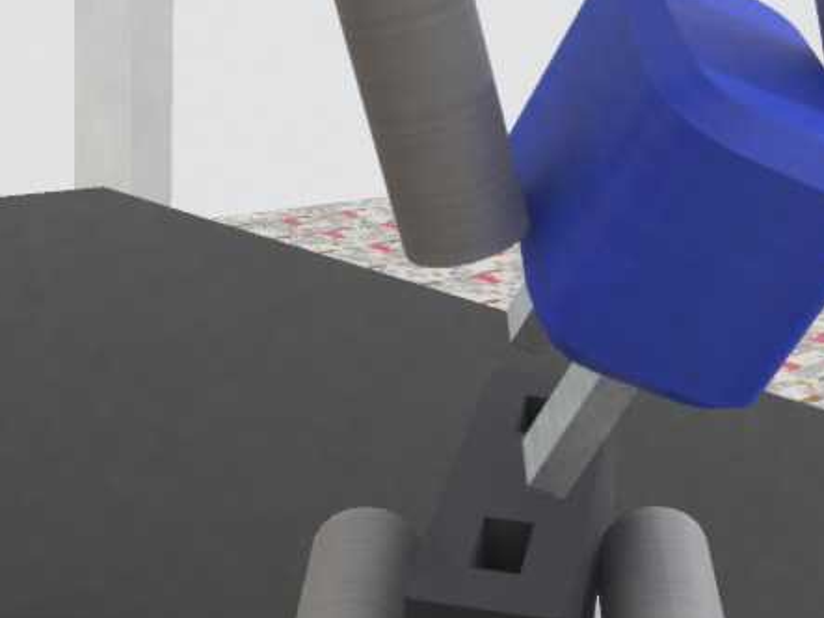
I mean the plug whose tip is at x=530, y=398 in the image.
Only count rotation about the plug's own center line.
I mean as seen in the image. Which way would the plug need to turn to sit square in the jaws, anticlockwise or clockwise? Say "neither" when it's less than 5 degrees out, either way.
anticlockwise
